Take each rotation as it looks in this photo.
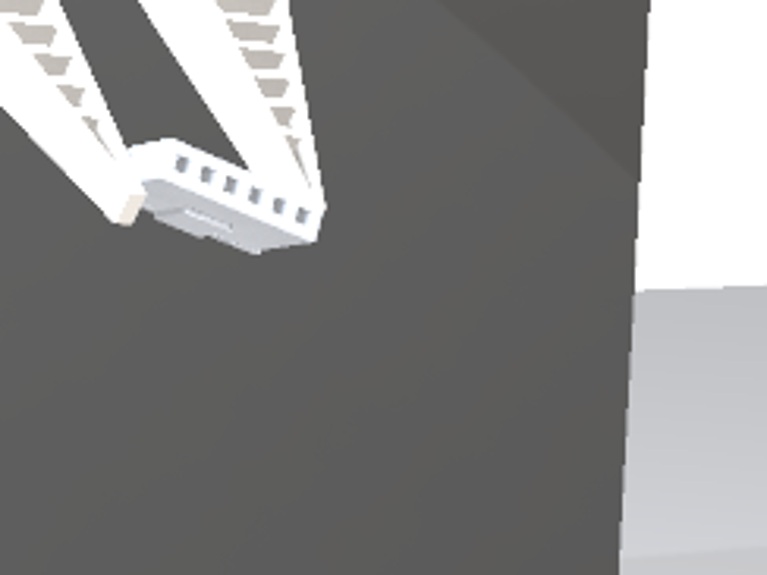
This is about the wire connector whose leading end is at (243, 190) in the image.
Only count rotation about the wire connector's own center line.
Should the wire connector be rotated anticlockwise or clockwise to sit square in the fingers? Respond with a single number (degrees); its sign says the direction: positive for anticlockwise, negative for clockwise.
16
